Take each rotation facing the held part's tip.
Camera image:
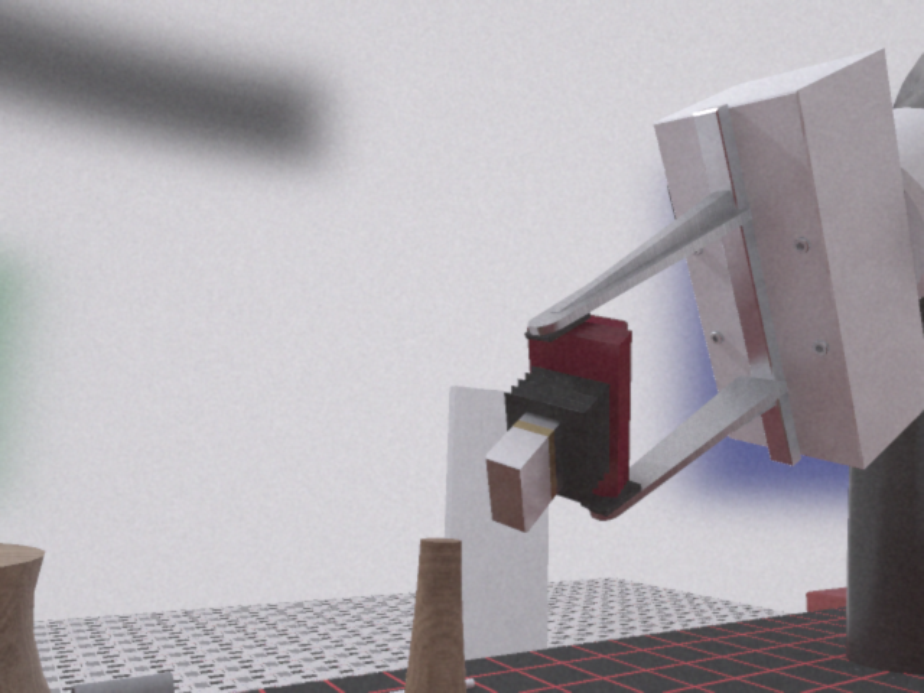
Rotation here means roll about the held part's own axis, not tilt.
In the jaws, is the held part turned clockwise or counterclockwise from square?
Clockwise
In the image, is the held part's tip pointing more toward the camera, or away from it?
Toward
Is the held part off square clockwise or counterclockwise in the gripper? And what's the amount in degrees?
16° clockwise
